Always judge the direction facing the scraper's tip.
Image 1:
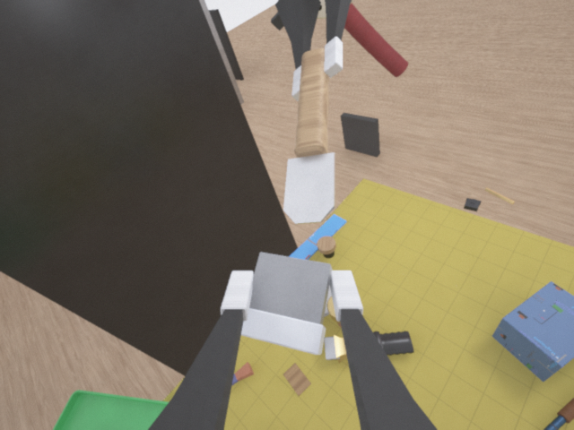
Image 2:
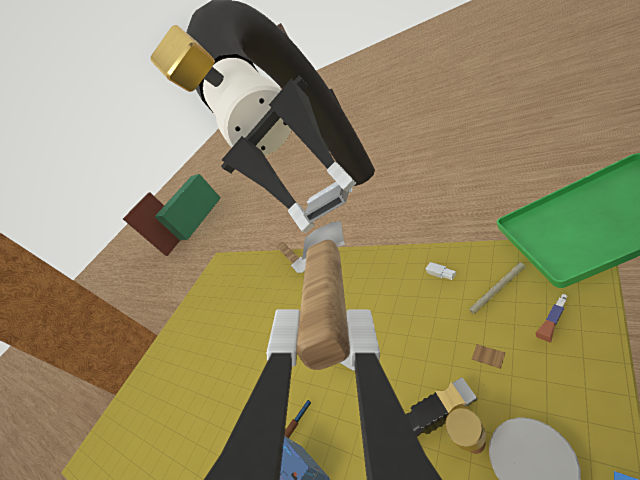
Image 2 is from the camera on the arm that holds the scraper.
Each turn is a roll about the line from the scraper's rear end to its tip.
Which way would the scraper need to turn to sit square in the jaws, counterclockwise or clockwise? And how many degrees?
counterclockwise, 27°
